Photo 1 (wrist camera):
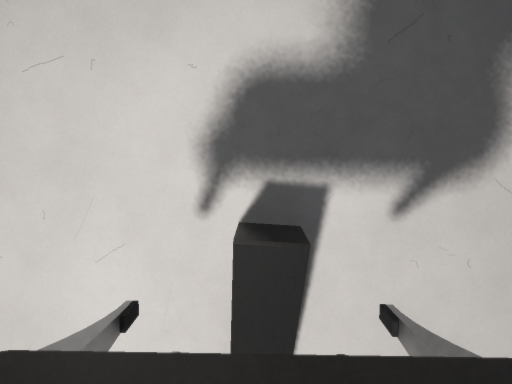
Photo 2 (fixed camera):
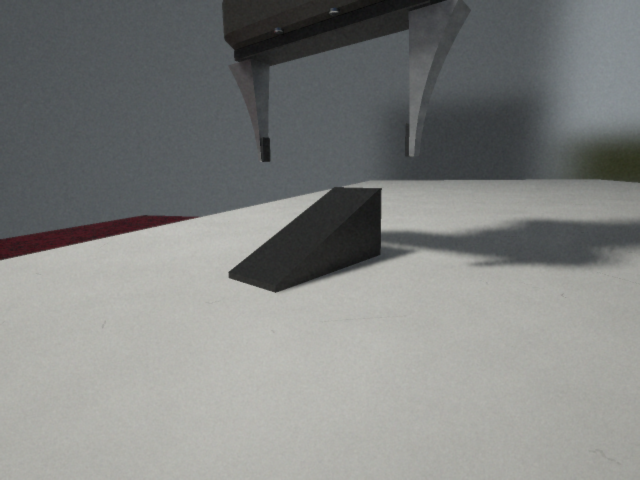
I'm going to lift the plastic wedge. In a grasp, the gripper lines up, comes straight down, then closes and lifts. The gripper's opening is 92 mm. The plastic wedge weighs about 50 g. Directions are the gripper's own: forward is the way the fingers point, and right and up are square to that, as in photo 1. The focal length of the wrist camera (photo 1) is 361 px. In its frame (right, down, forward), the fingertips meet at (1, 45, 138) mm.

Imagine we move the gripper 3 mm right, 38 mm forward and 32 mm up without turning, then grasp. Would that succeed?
No.
